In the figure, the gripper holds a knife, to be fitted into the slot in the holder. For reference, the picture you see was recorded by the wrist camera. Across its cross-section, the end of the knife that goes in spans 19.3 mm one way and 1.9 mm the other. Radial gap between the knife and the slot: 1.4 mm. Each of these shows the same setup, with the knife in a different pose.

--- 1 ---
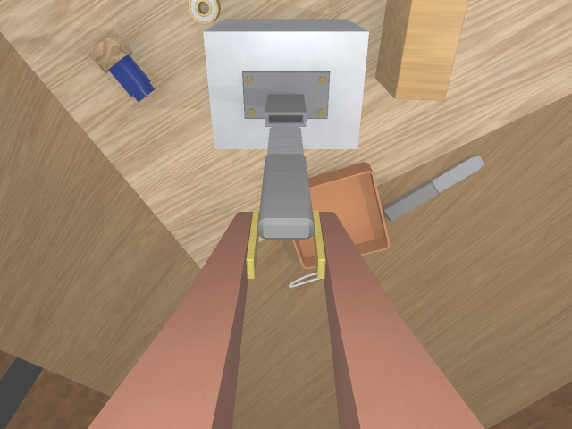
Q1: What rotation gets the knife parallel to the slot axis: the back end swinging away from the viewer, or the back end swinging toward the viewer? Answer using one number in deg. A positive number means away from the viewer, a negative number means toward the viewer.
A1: 0

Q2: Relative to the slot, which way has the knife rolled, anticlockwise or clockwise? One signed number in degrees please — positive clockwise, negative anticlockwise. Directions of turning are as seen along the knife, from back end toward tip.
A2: 0

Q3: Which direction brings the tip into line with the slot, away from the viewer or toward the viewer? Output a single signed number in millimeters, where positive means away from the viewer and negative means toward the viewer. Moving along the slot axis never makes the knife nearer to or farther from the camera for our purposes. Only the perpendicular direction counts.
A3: -1.1

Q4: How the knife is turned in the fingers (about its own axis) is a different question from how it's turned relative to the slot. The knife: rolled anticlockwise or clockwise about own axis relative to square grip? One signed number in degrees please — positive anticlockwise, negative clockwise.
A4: 0
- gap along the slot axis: 9.4 mm

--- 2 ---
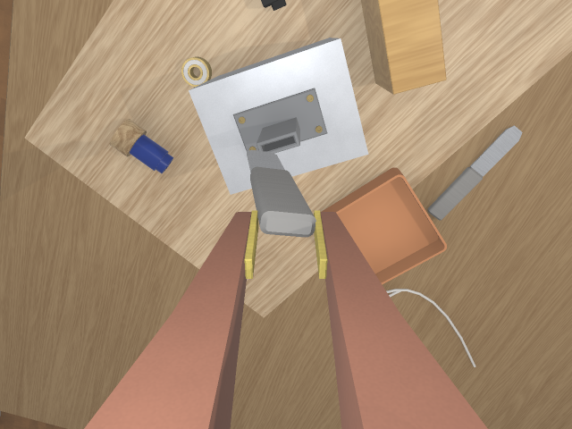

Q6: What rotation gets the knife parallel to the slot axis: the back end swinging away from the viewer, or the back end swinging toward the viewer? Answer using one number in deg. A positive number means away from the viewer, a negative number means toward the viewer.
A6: 5

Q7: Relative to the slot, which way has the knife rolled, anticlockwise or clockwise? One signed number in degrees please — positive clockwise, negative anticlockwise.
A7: 27

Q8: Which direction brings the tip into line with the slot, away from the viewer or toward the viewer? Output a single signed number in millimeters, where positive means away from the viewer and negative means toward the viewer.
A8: -6.9

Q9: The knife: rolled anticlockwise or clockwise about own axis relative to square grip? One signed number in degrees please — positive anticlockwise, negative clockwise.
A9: -9

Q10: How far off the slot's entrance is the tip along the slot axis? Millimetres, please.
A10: Unclear from nearly end-on: about 0 to 20 mm. A look from the side would settle it.

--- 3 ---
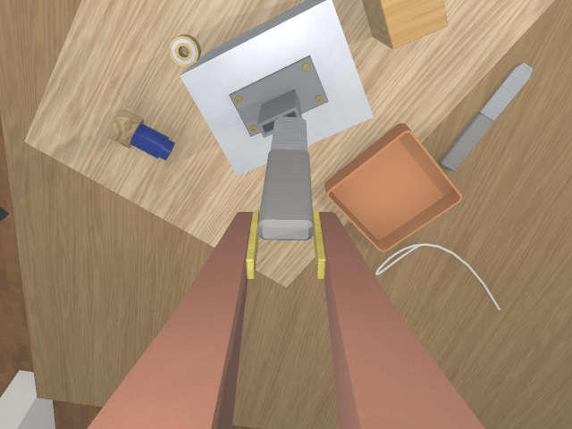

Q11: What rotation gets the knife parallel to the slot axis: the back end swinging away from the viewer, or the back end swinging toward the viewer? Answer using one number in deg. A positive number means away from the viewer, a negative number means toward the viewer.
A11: -3

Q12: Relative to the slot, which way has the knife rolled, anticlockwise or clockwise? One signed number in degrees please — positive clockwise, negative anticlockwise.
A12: 25

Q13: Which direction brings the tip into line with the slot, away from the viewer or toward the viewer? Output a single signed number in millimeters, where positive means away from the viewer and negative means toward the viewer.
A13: 3.5

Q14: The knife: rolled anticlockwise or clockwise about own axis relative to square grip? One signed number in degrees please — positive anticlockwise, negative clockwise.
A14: 0
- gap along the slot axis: 0.3 mm

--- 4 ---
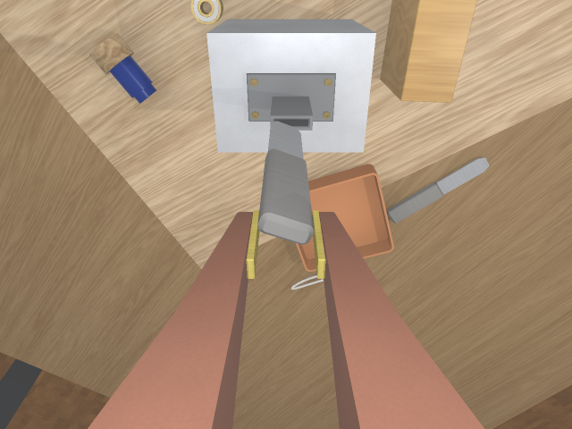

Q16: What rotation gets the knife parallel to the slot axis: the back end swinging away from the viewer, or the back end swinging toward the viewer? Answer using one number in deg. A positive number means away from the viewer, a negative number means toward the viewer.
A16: 0

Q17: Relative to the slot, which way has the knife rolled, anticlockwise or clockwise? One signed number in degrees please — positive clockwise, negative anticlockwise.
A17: 21

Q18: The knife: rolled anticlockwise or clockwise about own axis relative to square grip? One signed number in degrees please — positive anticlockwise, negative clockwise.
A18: -21
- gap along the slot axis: 2.9 mm

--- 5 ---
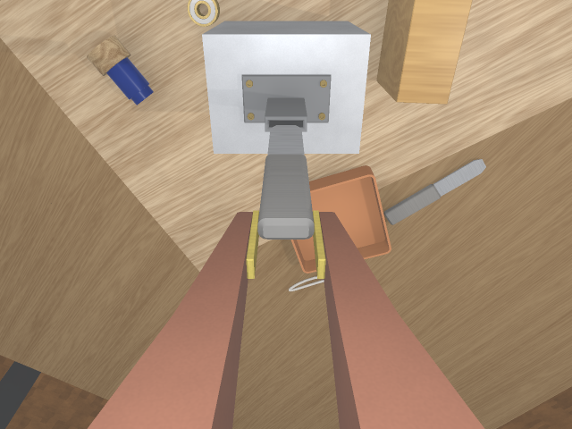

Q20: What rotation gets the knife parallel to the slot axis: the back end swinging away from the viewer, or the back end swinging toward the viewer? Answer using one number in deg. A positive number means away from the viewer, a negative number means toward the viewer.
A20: 0

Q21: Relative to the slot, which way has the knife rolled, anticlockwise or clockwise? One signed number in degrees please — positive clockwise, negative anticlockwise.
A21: 0

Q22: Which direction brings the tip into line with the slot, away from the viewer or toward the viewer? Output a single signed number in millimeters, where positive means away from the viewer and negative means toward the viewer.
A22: 0.0

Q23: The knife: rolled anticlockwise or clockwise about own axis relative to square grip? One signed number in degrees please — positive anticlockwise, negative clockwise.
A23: 0
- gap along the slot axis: 3.0 mm

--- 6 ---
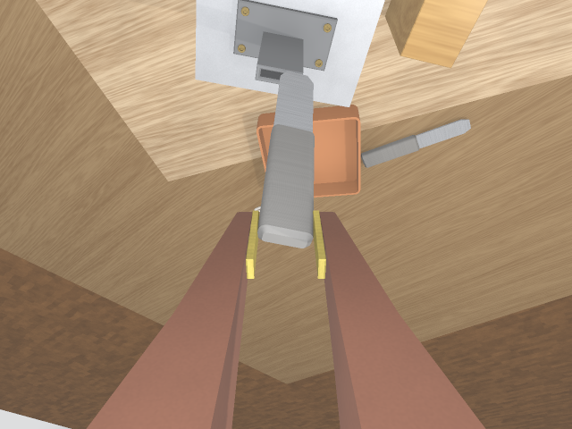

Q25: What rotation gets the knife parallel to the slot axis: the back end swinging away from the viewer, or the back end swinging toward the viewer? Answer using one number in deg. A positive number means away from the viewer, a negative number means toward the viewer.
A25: -2

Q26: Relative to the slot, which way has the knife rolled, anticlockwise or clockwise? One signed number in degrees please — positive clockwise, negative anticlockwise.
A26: 3

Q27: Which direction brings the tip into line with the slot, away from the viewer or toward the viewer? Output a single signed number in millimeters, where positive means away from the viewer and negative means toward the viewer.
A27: 3.0

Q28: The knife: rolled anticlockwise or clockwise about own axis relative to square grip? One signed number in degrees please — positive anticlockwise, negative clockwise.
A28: -13
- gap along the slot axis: 0.9 mm

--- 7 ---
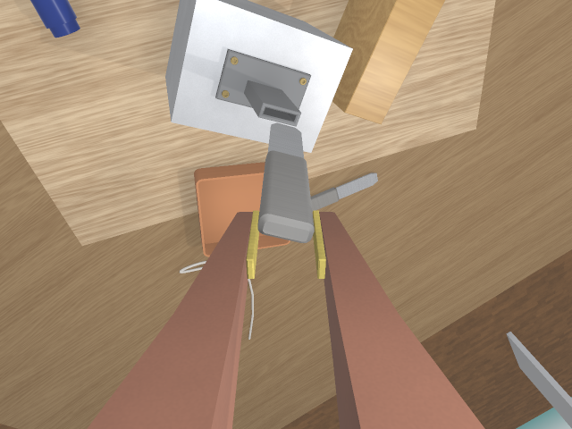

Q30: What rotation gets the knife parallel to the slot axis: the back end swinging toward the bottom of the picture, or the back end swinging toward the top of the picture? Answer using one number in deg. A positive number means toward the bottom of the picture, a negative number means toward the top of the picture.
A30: 5

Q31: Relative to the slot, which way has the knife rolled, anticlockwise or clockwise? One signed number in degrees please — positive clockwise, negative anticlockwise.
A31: -4

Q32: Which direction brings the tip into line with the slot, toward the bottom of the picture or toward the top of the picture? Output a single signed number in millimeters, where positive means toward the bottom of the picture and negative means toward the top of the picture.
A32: -4.0

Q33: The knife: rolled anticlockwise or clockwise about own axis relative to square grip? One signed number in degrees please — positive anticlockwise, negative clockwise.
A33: -15
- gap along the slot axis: 8.6 mm
